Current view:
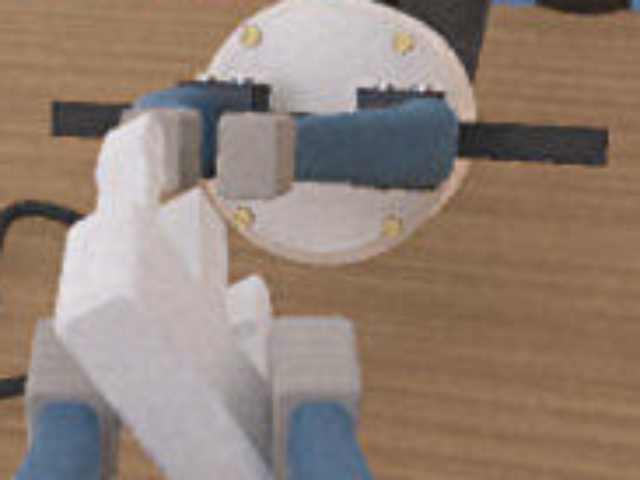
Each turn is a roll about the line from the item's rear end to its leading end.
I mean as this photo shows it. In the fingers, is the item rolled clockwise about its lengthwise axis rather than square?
No
